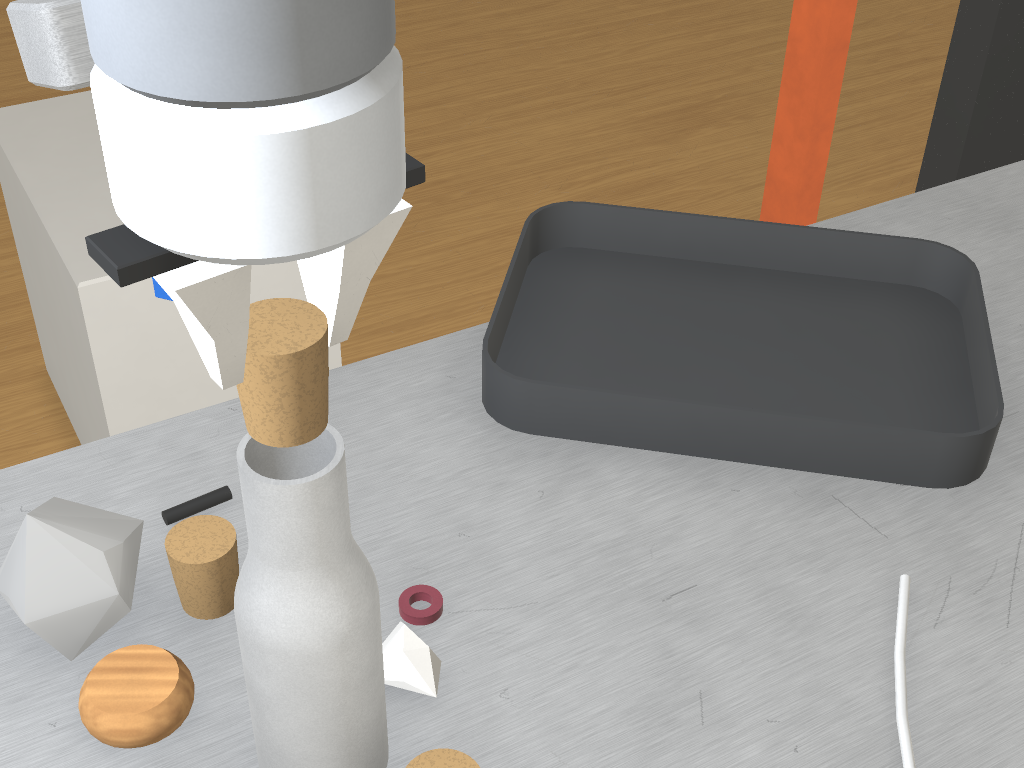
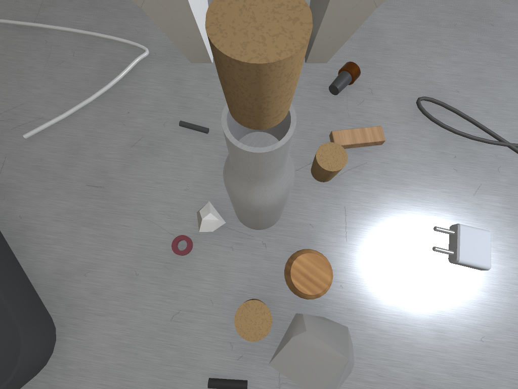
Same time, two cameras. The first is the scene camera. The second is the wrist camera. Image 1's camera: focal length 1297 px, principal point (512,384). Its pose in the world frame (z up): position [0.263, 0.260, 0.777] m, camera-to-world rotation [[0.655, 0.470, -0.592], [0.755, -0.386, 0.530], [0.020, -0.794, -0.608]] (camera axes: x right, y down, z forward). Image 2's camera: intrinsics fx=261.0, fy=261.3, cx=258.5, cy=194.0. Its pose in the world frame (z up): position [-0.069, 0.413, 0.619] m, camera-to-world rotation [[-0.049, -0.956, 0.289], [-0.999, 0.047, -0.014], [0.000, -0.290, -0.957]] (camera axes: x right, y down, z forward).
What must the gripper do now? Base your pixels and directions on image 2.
It's lined up and straight, so guide it straight in.
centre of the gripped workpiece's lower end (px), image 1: (287,421)
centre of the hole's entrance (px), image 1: (290,449)
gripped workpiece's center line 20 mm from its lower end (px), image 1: (281,367)
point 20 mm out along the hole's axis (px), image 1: (284,397)
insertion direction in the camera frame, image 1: [-0.02, 0.79, 0.61]
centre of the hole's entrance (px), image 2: (258,118)
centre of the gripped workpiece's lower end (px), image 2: (259,102)
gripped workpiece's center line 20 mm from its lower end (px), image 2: (259,62)
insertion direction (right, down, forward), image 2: [0.00, 0.29, 0.96]
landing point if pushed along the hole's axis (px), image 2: (259,118)
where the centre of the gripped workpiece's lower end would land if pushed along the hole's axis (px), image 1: (290,449)
